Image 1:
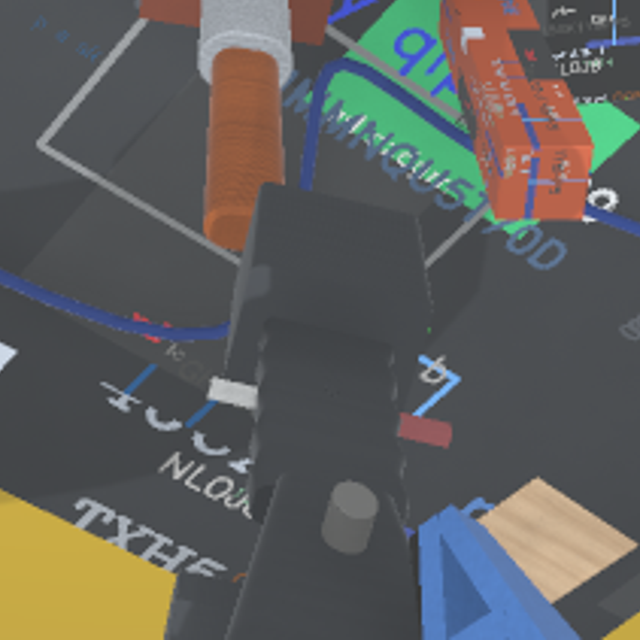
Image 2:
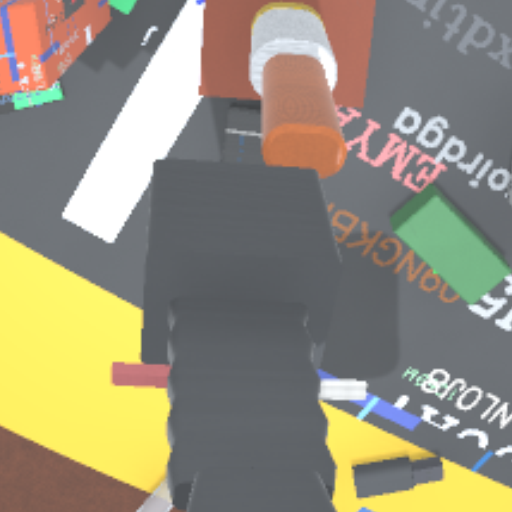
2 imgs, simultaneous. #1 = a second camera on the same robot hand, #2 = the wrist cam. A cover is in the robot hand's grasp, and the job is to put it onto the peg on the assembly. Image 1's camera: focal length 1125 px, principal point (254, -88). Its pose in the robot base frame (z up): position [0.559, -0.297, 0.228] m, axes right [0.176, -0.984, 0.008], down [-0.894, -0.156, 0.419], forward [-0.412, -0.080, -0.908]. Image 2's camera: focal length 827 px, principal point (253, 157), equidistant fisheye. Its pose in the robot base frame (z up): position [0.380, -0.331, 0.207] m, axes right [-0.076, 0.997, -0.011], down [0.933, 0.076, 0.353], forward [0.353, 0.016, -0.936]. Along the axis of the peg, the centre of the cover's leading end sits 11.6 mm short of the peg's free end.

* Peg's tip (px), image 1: (245, 233)
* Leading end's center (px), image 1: (325, 254)
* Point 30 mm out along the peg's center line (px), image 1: (245, 369)
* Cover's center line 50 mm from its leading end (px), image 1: (327, 484)
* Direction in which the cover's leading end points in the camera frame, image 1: [0.06, -0.26, 0.96]
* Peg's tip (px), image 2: (304, 153)
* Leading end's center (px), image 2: (230, 218)
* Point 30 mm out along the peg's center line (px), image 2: (314, 229)
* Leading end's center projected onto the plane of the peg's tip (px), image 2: (232, 190)
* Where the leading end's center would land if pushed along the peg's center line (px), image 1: (321, 207)

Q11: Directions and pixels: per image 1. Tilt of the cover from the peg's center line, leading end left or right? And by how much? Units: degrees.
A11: Right, 3°

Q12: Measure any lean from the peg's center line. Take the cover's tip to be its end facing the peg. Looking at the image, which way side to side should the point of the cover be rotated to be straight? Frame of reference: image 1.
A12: Left

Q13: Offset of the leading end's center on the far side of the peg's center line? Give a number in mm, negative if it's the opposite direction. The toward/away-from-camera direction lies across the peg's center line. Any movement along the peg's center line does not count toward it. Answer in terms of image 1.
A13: -5

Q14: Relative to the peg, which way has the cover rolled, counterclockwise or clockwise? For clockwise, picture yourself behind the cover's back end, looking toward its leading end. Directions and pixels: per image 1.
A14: Clockwise

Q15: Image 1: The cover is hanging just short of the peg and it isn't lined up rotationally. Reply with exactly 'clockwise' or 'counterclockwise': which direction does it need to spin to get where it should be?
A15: counterclockwise

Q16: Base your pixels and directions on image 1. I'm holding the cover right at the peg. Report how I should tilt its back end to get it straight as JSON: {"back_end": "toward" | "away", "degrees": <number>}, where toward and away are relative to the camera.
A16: {"back_end": "away", "degrees": 10}
